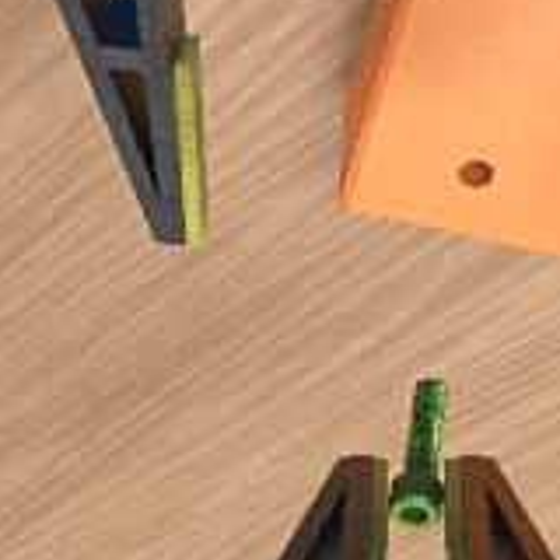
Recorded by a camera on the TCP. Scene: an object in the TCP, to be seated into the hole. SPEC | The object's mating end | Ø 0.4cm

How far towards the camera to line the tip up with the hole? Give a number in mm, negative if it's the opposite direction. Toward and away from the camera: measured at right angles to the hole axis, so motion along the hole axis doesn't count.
-3.0
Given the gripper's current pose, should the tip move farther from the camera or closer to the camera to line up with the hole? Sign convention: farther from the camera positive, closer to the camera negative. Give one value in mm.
3.0
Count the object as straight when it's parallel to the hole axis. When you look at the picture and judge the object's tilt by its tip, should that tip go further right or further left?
The tip should go further left.
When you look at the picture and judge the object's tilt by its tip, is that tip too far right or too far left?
The tip is too far right.
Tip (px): (431, 387)
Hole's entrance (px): (476, 174)
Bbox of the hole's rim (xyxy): [458, 160, 493, 188]
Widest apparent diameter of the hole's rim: 35 px
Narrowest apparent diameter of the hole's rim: 28 px
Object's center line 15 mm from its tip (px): (418, 484)
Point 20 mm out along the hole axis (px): (480, 269)
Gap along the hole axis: 44.2 mm
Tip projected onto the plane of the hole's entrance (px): (429, 158)
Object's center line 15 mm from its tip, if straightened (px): (432, 483)
